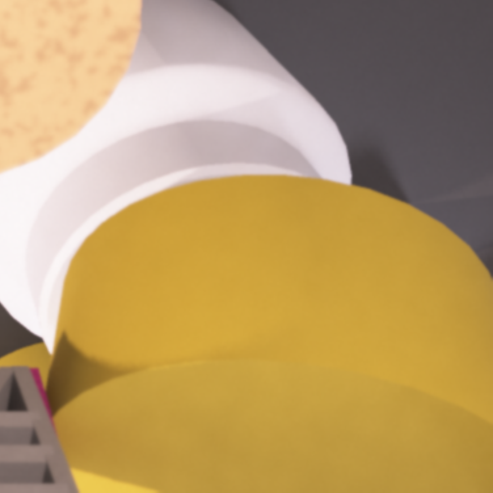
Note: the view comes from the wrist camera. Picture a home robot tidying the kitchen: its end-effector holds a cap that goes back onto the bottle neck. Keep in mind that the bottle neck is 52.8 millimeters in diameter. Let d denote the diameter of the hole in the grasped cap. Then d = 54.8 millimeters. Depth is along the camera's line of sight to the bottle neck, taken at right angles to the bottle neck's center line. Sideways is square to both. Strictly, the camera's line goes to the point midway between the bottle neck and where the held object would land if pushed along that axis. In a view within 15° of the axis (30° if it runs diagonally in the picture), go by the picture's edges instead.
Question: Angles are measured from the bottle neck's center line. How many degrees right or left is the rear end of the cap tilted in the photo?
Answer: 20° left.

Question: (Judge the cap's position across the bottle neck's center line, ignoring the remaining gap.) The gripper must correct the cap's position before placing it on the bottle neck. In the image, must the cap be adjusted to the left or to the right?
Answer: To the left

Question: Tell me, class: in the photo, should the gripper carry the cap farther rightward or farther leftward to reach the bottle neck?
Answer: It should carry it farther leftward.

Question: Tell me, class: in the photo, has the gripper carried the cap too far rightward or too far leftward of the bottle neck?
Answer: It has carried it too far rightward.

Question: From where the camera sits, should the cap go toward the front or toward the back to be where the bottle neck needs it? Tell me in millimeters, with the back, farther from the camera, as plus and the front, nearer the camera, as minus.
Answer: +4 mm

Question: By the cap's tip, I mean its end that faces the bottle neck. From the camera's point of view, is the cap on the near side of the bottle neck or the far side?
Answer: The near side.

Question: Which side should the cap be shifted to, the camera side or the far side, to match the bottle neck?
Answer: The far side, 4 mm.
